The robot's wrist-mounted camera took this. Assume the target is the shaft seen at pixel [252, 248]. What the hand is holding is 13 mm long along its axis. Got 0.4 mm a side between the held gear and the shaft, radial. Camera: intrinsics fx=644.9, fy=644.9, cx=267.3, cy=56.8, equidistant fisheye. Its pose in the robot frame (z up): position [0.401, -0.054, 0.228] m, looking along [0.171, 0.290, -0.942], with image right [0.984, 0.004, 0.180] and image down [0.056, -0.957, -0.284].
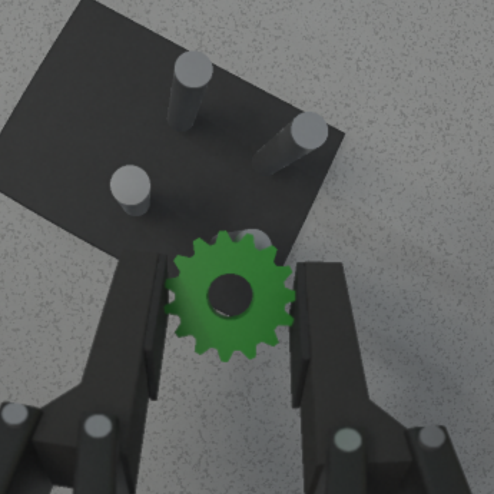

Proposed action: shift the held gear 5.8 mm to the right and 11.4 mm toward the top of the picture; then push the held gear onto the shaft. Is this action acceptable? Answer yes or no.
No. Tilt the held gear's tail end 7 deg to the right and 2 deg toward the bottom of the picture, pivoting on its leading end. Then make that move, and guide it straight on.
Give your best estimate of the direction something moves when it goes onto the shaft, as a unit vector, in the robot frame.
[0.00, 0.00, -1.00]
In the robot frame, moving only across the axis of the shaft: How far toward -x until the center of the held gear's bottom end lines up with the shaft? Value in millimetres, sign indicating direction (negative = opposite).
-5.7
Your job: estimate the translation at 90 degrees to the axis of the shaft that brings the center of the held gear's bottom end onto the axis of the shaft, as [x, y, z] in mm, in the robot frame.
[5.7, 11.4, 0.0]
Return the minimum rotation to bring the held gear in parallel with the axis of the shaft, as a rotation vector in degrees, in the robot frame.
[2, 7, 0]
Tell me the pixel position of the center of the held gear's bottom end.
(230,294)
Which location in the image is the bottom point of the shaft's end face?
(252,267)
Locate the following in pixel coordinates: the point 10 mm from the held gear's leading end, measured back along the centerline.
(230,296)
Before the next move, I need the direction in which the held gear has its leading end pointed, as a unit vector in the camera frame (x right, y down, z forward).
[-0.06, 0.32, 0.94]
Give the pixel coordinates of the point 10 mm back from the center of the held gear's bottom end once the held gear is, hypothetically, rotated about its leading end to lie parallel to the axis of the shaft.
(235,297)
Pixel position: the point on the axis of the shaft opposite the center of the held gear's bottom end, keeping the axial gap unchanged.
(254,248)
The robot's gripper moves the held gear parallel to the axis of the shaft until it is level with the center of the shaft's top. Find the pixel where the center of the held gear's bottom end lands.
(229,293)
